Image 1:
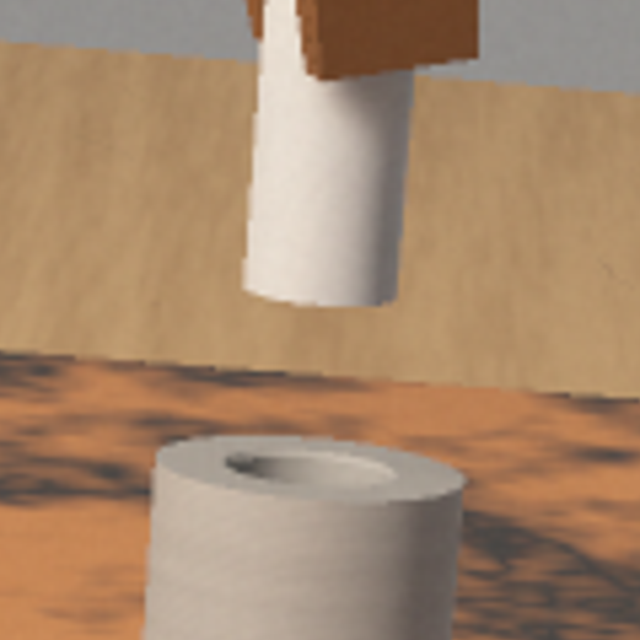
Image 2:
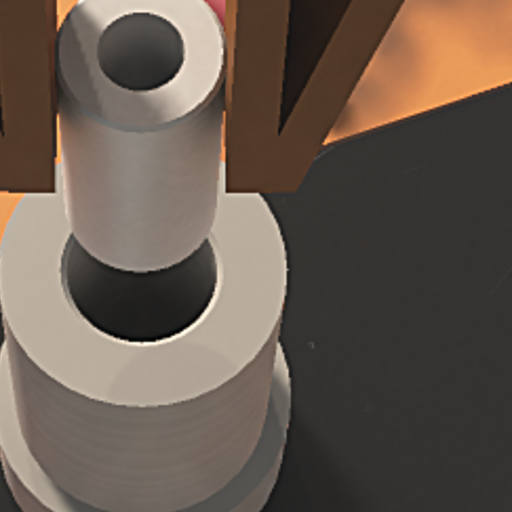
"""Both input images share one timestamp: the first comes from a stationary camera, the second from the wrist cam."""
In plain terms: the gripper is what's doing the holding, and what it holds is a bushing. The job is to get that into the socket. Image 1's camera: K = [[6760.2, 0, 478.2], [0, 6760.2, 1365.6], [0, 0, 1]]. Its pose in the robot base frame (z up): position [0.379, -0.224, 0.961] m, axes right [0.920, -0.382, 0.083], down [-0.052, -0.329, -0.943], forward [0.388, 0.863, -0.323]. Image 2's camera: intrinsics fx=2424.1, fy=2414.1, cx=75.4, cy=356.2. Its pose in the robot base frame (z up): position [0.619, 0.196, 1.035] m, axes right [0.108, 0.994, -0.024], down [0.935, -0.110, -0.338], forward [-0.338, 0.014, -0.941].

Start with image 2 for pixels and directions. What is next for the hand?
It's lined up and straight, so push it straight in.
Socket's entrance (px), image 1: [310, 467]
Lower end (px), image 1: [320, 291]
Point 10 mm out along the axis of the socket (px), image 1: [321, 324]
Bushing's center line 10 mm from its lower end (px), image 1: [332, 145]
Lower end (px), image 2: [140, 201]
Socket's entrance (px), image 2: [141, 269]
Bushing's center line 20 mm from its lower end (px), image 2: [140, 72]
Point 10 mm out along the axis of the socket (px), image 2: [142, 216]
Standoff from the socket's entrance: 12 mm
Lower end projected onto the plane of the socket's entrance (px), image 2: [140, 266]
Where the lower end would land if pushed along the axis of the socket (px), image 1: [307, 468]
